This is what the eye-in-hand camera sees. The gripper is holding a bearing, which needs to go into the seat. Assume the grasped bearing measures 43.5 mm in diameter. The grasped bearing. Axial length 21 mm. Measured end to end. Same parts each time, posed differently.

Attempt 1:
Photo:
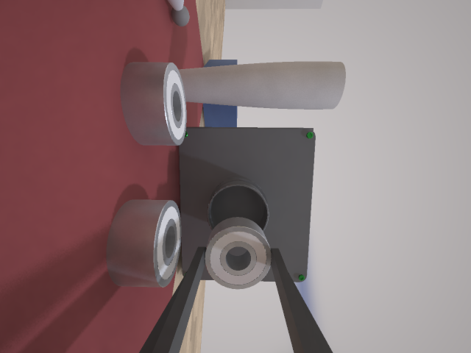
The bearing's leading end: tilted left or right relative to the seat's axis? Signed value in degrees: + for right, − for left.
-2.4

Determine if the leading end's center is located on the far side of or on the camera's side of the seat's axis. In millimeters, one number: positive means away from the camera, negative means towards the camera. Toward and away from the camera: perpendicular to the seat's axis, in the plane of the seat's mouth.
21.8

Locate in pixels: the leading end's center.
(237, 245)

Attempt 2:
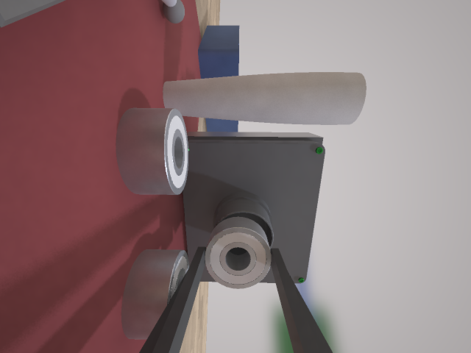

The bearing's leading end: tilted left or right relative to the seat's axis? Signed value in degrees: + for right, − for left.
0.0

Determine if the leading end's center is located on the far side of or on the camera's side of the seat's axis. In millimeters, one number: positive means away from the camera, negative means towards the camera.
1.7

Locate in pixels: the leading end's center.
(238, 244)

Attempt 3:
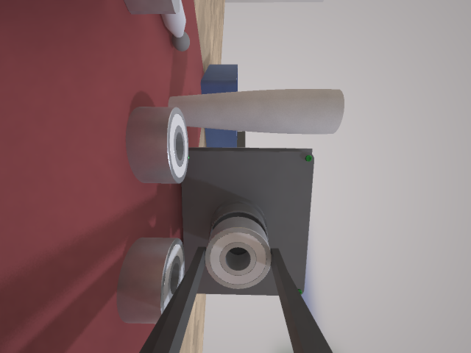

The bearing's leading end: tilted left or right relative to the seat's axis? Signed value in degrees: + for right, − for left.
0.0

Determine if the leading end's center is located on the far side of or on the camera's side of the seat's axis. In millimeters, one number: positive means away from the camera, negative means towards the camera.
0.0

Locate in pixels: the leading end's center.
(238, 244)

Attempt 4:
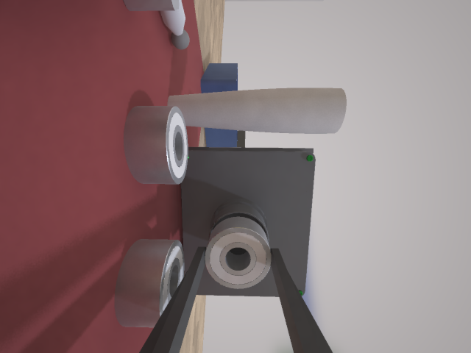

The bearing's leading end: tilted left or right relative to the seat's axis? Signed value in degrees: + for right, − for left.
0.0

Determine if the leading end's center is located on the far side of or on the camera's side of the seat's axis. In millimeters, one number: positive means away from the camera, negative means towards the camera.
0.0

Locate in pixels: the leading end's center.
(238, 244)

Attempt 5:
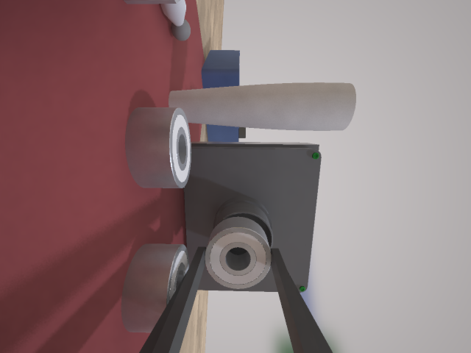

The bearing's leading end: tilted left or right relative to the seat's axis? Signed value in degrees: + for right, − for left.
-0.1

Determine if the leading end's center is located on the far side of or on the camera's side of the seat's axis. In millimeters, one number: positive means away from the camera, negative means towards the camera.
0.1

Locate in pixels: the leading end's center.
(238, 244)
